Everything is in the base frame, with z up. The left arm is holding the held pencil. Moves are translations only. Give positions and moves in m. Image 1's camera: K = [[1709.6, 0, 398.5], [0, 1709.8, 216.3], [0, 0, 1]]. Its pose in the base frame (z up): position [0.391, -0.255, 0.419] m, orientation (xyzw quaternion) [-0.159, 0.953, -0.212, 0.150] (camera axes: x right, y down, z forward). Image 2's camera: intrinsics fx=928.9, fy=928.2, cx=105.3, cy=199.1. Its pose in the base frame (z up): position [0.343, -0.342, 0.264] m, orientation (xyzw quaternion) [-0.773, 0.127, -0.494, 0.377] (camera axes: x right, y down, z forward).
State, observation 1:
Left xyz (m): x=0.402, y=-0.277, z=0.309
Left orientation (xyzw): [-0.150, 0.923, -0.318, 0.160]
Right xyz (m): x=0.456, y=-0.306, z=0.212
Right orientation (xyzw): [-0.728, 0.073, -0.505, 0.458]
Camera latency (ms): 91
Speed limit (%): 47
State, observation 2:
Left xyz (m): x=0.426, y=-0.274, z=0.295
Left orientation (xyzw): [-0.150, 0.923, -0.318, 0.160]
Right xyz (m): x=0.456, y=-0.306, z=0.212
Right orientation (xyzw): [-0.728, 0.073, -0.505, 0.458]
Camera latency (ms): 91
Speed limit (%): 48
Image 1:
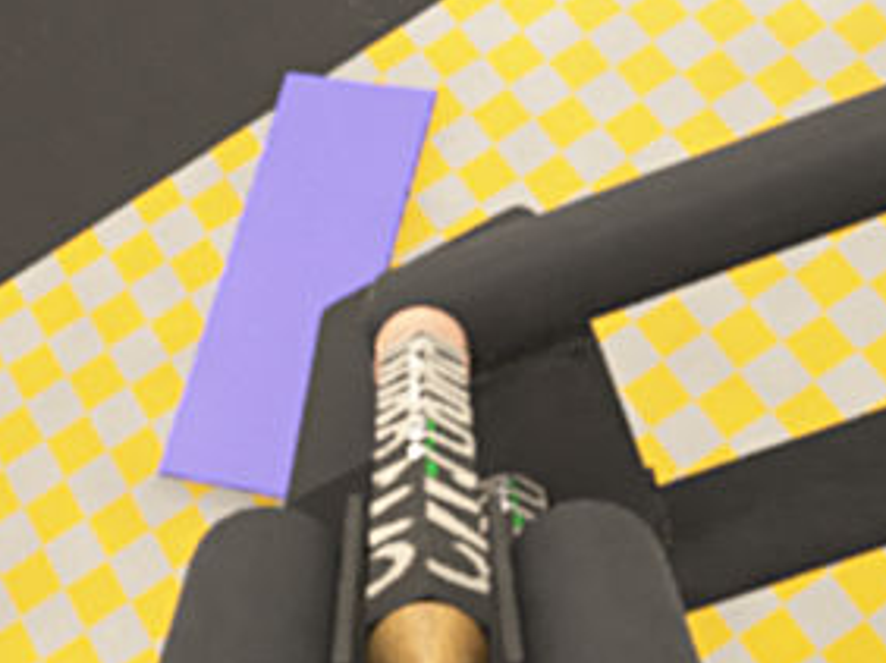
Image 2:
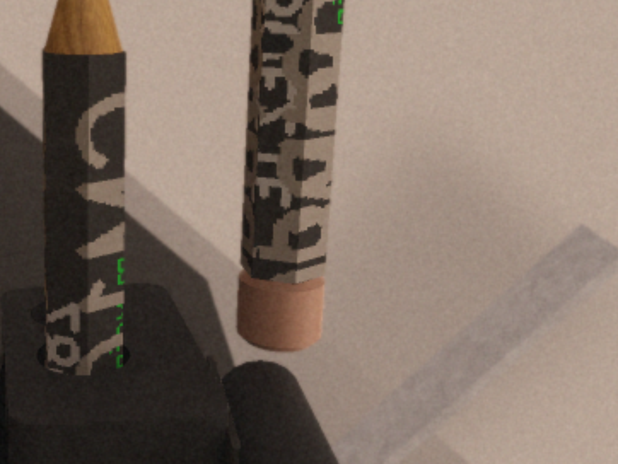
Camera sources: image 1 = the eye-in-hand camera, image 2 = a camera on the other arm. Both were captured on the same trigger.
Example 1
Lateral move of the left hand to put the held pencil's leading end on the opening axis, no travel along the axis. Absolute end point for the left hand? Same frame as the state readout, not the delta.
x=0.423, y=-0.252, z=0.277
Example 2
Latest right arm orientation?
[-0.728, 0.073, -0.505, 0.458]
